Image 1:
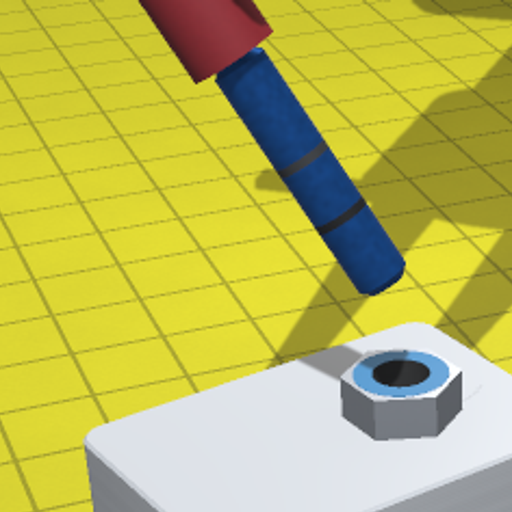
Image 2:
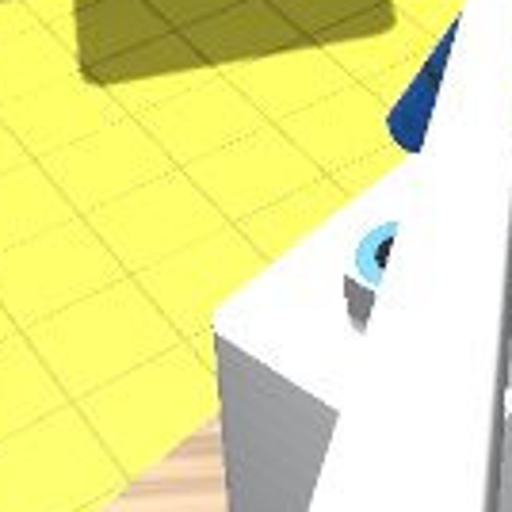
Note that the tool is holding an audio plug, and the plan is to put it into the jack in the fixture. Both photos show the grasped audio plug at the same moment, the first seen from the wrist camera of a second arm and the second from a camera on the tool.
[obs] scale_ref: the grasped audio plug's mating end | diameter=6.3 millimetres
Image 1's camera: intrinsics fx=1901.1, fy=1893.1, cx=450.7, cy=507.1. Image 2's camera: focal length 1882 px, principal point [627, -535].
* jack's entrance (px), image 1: [401, 373]
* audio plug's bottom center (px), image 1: [387, 284]
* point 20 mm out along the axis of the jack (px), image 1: [395, 216]
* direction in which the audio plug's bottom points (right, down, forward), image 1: [0.54, 0.78, 0.32]
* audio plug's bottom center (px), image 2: [407, 137]
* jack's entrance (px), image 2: [406, 253]
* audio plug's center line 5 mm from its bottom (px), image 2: [430, 104]
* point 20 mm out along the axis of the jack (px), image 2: [400, 100]
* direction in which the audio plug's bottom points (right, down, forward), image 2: [-0.54, 0.81, 0.24]
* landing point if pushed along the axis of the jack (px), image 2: [411, 235]
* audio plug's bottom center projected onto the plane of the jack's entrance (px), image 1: [391, 384]
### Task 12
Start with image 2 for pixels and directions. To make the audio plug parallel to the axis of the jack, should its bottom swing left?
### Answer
no
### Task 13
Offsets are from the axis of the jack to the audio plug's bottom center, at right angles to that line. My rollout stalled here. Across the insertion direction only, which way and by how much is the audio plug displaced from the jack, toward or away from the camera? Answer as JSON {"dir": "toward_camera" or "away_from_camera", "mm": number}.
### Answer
{"dir": "away_from_camera", "mm": 2.9}
